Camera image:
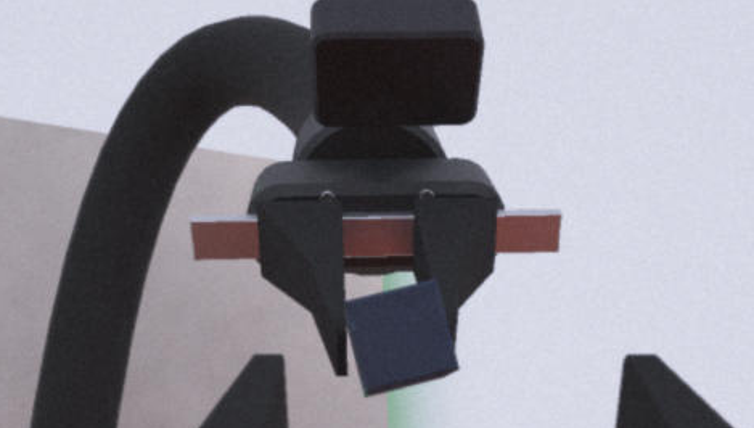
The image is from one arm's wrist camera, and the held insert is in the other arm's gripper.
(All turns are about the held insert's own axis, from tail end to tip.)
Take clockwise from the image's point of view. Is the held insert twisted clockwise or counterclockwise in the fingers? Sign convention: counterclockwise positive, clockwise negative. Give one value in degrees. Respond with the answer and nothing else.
+12.5
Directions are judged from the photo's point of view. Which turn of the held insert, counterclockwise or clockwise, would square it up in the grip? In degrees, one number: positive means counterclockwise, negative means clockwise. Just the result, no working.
-12.5
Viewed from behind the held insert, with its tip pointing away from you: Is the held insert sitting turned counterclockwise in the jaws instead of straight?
No
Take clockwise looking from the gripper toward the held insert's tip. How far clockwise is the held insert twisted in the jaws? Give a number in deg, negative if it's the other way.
+12.5
